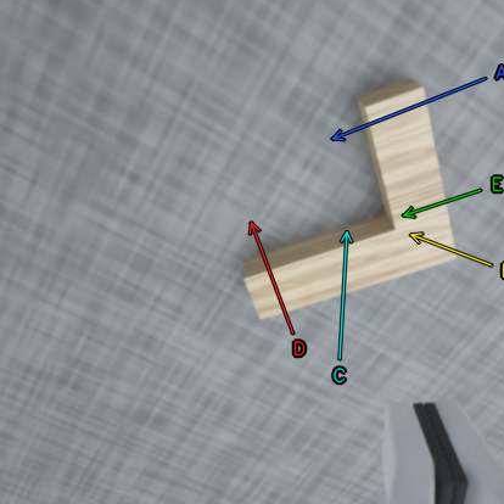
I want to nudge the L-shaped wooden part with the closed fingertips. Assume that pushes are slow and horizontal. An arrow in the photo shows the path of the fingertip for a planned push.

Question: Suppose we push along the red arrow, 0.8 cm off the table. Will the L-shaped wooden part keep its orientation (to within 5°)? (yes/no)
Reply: no
